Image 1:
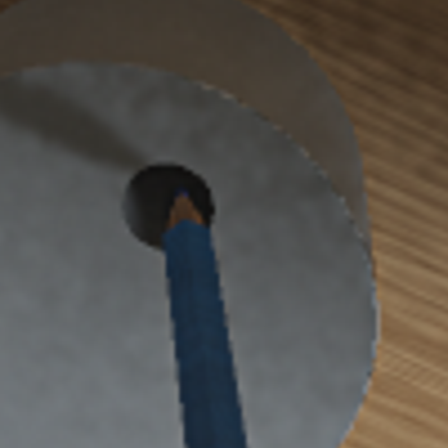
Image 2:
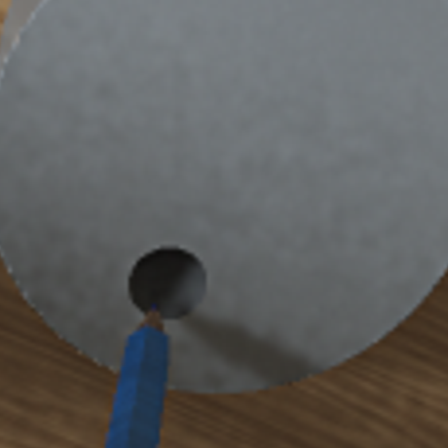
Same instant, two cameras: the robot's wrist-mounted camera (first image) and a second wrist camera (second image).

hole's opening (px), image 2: (167, 284)

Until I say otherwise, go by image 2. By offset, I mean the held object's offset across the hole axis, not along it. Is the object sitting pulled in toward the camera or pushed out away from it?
Pushed out away from the camera, 2.9 mm.

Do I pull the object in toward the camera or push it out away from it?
Pull it in toward the camera, 2.9 mm.
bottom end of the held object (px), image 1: (180, 189)

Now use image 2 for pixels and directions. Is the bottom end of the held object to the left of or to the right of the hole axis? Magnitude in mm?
2.7 mm left

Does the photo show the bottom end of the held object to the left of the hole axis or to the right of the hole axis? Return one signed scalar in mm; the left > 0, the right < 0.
+2.7
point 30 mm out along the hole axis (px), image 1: (149, 296)
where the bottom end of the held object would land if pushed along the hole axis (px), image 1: (181, 185)
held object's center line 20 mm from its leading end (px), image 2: (147, 353)
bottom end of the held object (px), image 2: (155, 306)
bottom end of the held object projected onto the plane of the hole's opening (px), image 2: (154, 302)
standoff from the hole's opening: 1.5 mm
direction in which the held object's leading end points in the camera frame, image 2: [0.14, -0.46, 0.88]

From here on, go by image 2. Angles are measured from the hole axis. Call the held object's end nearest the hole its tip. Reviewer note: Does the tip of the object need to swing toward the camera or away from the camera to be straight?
The tip needs to swing 5° toward the camera.

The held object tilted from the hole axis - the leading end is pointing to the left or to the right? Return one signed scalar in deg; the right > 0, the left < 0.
+6

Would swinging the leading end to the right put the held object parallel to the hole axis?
no
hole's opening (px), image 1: (168, 207)

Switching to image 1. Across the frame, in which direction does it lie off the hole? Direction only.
right

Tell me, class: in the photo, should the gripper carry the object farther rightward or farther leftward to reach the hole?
It should carry it farther leftward.

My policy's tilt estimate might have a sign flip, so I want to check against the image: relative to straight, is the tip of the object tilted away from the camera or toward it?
The tip is tilted toward the camera.

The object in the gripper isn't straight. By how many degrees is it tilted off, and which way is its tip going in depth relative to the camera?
2°, tip toward the camera
